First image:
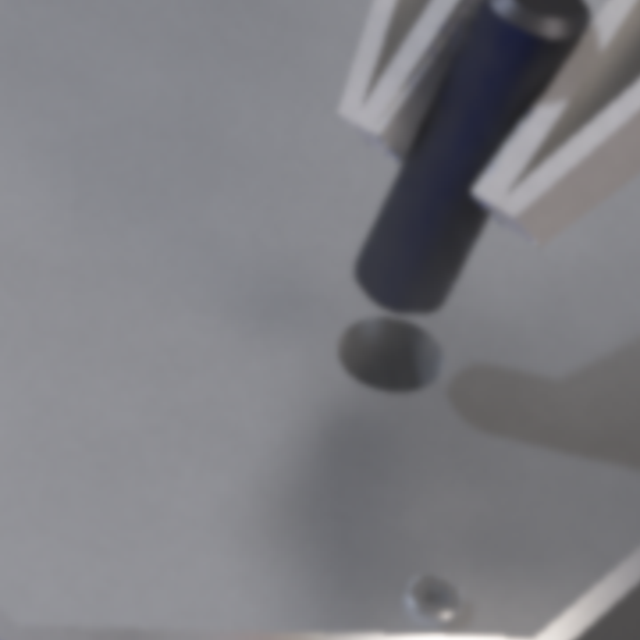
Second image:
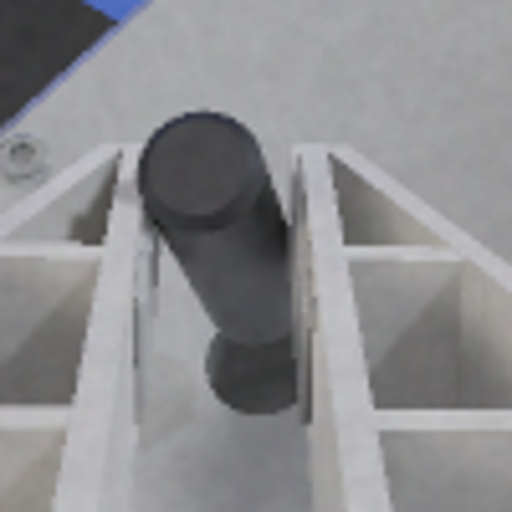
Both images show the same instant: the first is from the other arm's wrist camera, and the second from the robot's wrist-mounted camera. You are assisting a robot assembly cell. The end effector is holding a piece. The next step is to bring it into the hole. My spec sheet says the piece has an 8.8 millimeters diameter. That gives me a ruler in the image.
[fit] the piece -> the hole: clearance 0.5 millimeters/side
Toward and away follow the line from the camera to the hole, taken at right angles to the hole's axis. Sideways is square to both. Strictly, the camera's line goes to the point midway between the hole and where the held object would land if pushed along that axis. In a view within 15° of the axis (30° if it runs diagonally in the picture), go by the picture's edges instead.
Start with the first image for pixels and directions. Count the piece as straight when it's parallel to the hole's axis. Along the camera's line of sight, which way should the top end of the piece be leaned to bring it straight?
Toward the camera

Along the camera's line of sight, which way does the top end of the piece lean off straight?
Away from the camera

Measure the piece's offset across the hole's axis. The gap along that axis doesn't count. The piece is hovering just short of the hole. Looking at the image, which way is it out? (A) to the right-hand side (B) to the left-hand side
B

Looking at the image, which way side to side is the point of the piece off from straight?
Left

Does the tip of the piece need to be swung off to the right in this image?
Yes.

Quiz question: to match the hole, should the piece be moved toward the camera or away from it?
Away from it

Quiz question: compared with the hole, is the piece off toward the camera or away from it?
Toward it
